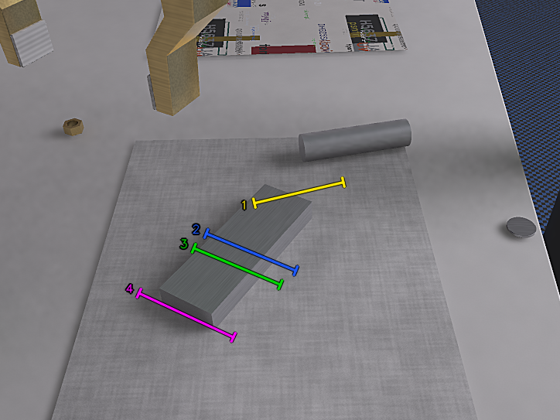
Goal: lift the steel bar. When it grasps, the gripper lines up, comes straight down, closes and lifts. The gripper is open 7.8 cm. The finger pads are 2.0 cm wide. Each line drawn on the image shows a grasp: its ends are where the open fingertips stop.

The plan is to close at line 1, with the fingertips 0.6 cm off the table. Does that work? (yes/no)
no
